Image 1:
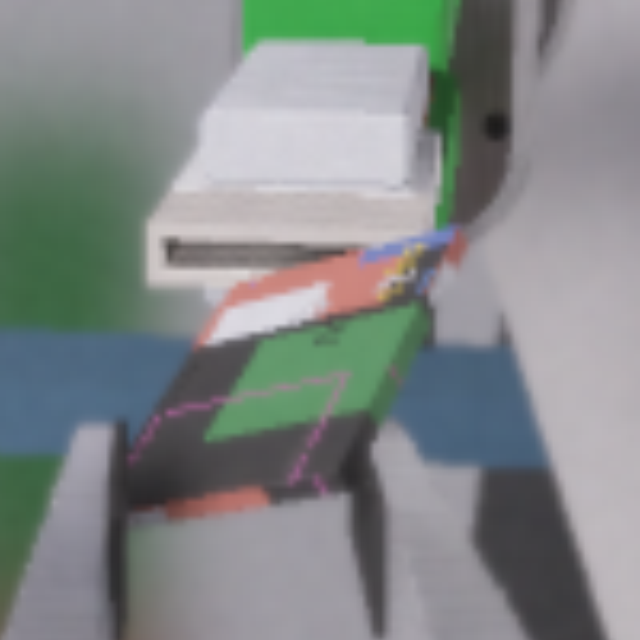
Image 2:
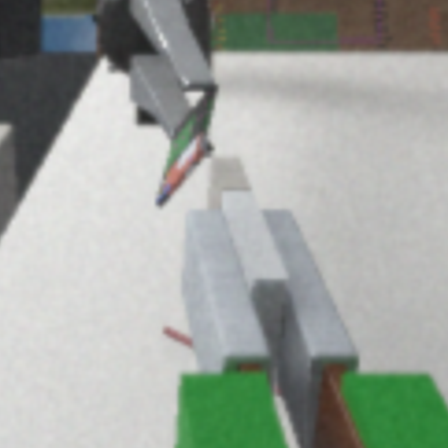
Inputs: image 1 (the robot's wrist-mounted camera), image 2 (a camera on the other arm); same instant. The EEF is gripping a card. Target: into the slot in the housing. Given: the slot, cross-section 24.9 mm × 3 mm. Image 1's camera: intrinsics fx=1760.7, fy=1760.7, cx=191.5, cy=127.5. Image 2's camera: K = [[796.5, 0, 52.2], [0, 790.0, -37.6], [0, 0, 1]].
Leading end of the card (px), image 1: [347, 263]
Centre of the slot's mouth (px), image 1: [283, 258]
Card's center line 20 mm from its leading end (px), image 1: [267, 405]
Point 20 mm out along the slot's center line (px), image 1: [256, 325]
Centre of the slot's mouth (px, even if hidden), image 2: [220, 206]
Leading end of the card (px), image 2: [177, 184]
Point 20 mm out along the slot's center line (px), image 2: [205, 161]
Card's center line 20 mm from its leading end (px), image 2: [189, 134]
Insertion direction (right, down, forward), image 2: [0.00, 0.32, -0.95]
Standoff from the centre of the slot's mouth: 21.6 mm
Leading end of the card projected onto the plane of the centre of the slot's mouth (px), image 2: [190, 235]
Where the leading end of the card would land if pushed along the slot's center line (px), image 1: [366, 197]
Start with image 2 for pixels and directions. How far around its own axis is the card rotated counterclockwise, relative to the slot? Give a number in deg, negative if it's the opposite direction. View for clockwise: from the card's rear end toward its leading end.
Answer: 25
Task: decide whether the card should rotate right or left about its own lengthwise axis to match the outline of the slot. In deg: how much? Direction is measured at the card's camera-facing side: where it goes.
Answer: 25° left
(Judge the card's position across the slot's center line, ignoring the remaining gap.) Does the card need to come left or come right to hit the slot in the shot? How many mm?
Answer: Right, 9.0 mm
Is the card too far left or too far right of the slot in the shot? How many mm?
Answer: Left, 9.0 mm
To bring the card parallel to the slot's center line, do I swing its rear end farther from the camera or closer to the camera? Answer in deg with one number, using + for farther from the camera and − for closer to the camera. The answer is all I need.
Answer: 8
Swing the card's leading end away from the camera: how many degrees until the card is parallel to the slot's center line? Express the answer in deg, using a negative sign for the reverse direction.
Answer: -8
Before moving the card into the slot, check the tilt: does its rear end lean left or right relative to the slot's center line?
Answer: Right
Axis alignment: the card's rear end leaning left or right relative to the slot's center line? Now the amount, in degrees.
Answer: 21° right
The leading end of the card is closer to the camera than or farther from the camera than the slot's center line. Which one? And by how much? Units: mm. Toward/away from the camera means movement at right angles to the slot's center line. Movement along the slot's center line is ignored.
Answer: 6.1 mm farther
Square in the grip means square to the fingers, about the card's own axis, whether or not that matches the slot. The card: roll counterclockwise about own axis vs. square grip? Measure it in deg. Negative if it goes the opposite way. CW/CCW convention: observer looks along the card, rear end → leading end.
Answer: 31
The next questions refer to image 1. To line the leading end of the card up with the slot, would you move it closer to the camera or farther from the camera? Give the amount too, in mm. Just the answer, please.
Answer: 9.2 mm farther
